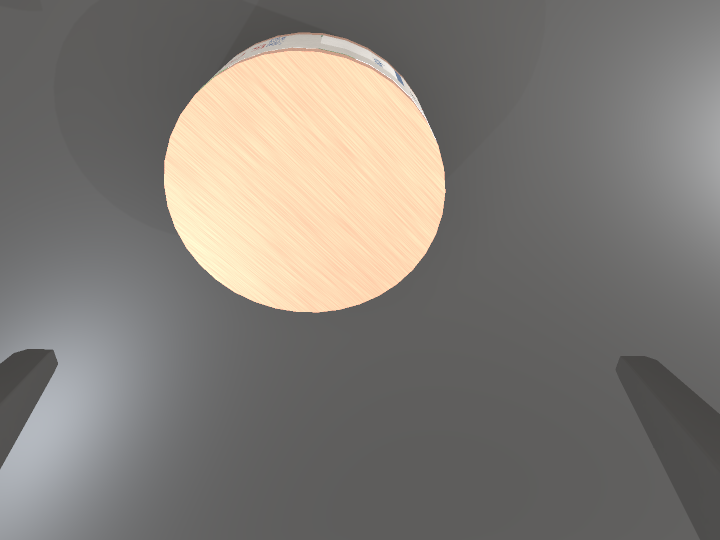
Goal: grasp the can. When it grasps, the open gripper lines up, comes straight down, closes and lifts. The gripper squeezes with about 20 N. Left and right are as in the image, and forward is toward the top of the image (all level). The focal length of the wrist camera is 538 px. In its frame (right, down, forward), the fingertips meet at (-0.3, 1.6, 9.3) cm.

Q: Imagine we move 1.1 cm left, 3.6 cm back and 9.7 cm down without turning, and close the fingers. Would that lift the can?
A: No
